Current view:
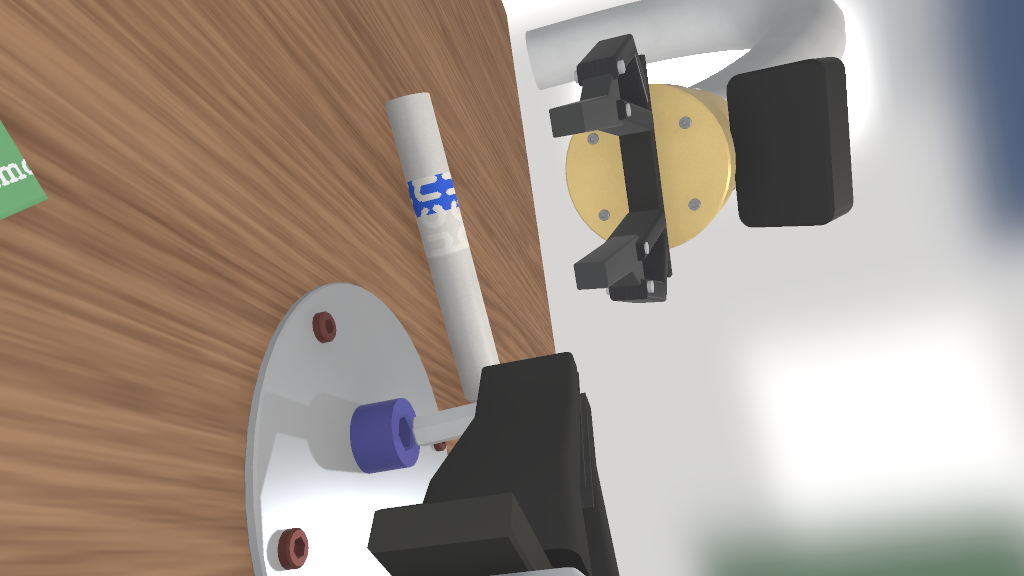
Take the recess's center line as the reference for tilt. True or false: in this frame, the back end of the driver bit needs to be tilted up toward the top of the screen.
False
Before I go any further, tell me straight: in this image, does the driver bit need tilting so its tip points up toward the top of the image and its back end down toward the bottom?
Yes
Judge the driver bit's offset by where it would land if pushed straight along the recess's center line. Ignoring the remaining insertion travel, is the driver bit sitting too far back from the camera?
Yes.
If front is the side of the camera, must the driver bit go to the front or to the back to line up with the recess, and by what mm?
To the front, 5 mm.
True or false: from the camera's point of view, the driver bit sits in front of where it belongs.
False
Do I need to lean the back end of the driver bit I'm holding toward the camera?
Yes.
